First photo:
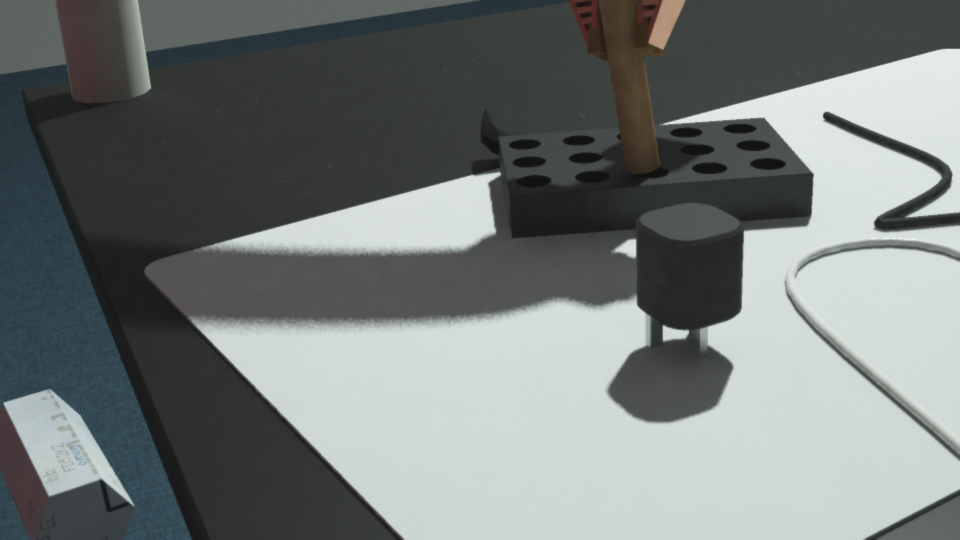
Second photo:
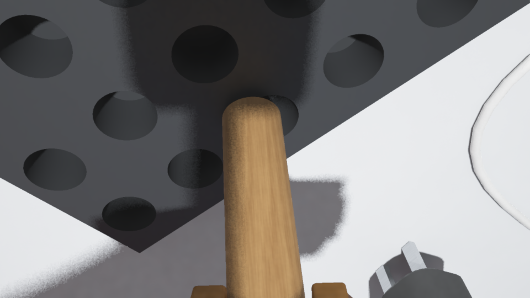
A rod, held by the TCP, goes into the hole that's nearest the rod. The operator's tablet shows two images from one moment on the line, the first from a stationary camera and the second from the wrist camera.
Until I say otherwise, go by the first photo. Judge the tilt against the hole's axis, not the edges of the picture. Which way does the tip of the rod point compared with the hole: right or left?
Right

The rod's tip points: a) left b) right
b

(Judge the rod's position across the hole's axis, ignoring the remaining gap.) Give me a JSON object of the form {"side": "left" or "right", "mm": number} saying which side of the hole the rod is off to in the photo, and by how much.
{"side": "left", "mm": 4.5}

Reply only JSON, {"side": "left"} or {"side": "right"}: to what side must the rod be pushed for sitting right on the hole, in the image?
{"side": "right"}

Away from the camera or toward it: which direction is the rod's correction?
Toward the camera.

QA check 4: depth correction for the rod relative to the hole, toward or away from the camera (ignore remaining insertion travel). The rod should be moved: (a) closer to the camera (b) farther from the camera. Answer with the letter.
a

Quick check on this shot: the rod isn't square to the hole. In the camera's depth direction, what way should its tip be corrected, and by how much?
Toward the camera, 3.3°

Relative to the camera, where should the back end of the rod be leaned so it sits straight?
Away from the camera

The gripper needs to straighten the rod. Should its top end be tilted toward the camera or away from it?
away
